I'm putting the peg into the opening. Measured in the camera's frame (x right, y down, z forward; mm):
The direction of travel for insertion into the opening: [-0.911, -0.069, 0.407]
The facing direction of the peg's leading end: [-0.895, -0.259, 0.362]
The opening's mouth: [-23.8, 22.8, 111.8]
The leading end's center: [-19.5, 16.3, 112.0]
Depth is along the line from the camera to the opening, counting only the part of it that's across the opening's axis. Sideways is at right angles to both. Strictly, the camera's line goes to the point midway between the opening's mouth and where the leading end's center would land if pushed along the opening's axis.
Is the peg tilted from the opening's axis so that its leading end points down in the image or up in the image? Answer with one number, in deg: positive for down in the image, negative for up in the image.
-10.2
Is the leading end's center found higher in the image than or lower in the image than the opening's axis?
higher
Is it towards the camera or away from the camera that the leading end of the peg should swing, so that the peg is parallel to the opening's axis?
away
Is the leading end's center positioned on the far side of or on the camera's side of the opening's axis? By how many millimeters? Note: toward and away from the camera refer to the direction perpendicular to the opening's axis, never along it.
far side, 0.2 mm
